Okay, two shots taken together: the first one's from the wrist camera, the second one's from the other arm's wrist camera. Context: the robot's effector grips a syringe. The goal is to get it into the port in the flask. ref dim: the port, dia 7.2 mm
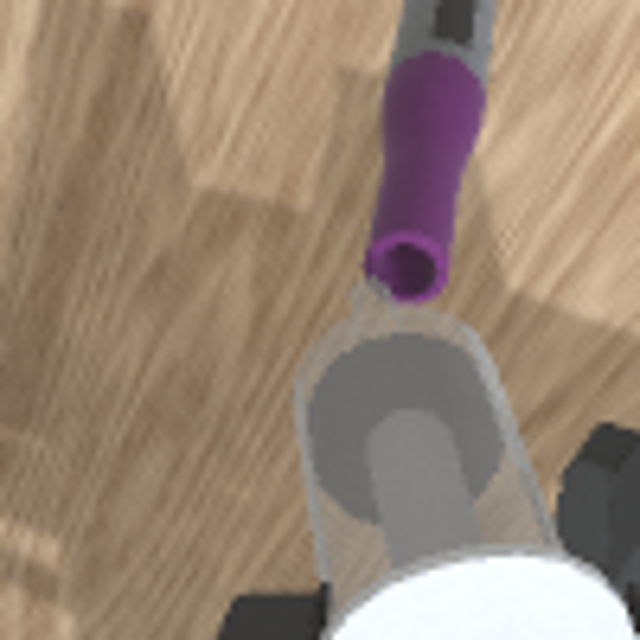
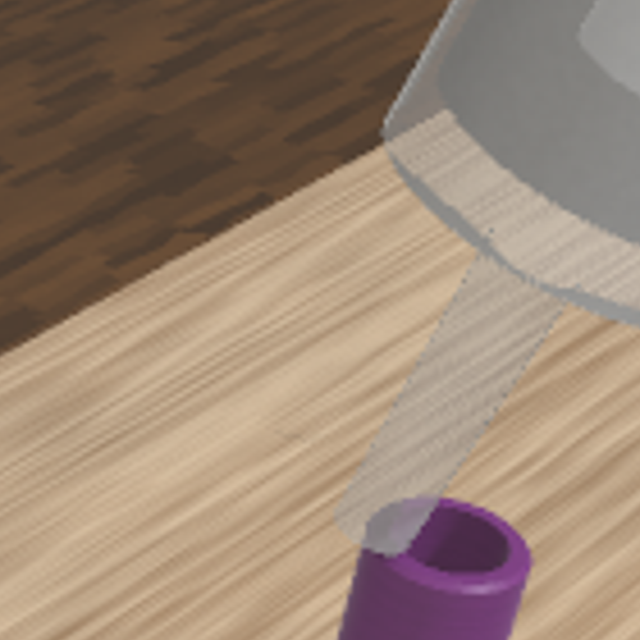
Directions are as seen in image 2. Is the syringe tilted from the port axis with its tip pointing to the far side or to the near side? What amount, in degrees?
Near side, 4 deg
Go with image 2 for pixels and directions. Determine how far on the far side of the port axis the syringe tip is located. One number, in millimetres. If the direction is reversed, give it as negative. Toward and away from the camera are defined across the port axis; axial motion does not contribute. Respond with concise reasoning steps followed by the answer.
Image 2: tip at [370, 530], port at [451, 539]
Image 1: tip at [369, 294], port at [405, 270]
Let g be the gap along the axis, d the offset away from image 2's camera, and s the offset to the right in image 2
s ≈ -4.7 mm
In image 2 it looks -0.6 mm out along the axis: 0.83 g + 0.56 d + 0.01 s = -0.6
In image 1 it looks 3.4 mm out along the axis: 0.53 g - 0.8 d - 0.28 s = 3.4
Solving: g = 0.8 mm, d = -2.1 mm
Final answer: -2.1
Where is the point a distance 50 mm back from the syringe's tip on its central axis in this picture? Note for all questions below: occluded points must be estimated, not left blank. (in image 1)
[432, 534]
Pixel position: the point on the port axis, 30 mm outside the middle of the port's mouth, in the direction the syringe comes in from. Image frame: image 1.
[380, 424]
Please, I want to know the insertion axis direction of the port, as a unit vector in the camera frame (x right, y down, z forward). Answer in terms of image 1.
[0.00, -0.54, 0.84]
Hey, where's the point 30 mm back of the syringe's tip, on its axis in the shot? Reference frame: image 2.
[609, 135]
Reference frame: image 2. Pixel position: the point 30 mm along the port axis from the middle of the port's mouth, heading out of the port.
[569, 117]
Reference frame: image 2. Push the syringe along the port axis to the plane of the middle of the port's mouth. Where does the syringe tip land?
[368, 539]
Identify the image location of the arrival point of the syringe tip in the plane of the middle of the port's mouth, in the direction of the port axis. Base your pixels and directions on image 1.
[370, 291]
